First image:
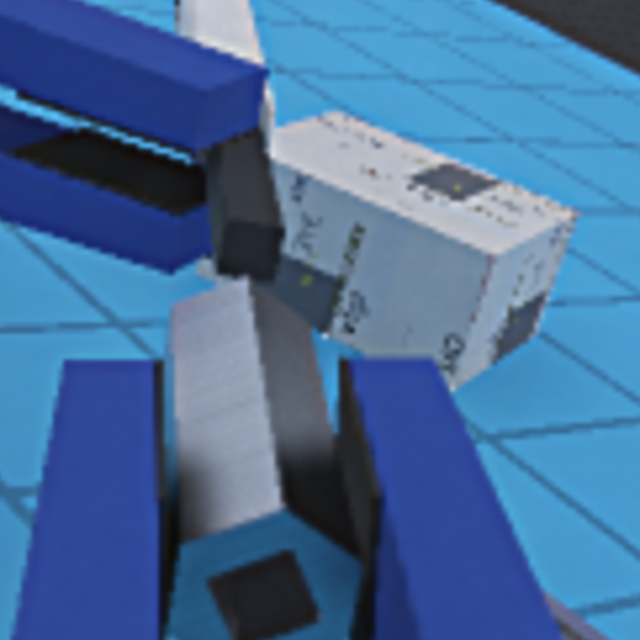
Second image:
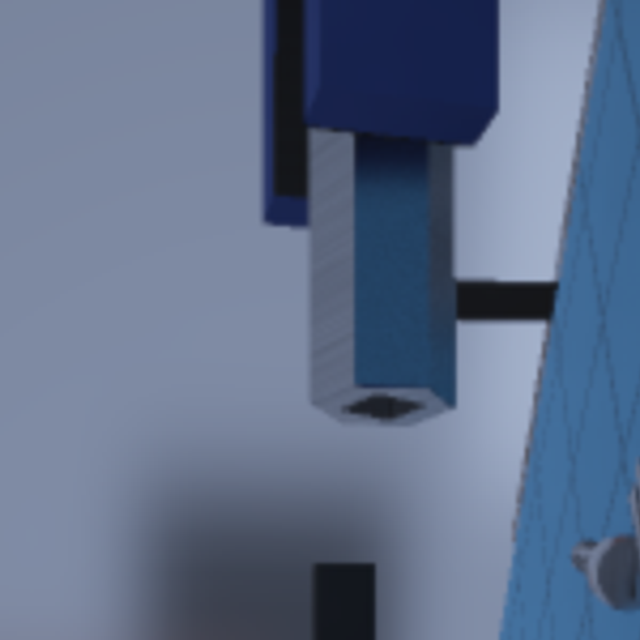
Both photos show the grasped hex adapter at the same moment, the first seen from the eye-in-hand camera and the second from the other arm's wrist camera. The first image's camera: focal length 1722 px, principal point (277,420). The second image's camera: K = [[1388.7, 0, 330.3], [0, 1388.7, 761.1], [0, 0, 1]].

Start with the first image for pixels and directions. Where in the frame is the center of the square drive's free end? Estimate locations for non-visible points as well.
(250,251)

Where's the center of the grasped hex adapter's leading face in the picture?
(234,349)

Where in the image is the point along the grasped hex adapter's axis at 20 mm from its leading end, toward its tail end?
(245,443)

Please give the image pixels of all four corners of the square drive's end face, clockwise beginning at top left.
(226,217), (286,228), (274,284), (214,274)

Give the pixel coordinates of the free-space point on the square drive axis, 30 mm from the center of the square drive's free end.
(270,371)

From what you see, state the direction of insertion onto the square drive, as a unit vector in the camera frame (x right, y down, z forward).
[-0.07, -0.44, 0.90]

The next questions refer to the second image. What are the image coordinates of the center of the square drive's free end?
(343,568)

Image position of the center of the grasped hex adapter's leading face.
(383,407)

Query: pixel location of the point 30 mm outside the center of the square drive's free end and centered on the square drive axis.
(343,286)

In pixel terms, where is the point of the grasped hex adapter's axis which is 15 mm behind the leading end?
(383,266)

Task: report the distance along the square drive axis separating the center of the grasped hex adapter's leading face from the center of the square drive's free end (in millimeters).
17 mm

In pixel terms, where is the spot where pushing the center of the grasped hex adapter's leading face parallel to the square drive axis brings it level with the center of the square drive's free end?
(383,565)

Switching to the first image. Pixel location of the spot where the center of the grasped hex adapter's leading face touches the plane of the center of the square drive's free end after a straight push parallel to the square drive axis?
(226,285)

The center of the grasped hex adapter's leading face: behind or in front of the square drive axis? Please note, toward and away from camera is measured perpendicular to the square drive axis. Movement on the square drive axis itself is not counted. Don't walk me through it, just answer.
Behind

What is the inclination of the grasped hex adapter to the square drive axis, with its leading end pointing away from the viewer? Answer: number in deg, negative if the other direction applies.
0

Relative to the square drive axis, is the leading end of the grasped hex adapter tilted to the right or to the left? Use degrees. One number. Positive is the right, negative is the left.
0

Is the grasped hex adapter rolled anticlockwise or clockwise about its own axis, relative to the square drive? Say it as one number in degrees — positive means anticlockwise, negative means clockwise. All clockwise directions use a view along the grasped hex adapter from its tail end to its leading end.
32

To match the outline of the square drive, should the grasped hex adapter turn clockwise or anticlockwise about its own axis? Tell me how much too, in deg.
Clockwise, 32°

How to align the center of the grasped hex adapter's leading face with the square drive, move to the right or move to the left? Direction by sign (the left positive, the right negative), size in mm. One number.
-3

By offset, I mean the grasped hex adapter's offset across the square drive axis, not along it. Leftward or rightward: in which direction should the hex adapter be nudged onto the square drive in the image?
Rightward

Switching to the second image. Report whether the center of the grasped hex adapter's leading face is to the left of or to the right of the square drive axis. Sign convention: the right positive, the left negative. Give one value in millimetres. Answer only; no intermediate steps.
4

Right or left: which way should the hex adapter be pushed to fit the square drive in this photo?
It should be pushed to the left.

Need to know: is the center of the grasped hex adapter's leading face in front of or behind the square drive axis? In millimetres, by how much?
In front, 1 mm

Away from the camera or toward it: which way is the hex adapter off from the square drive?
toward
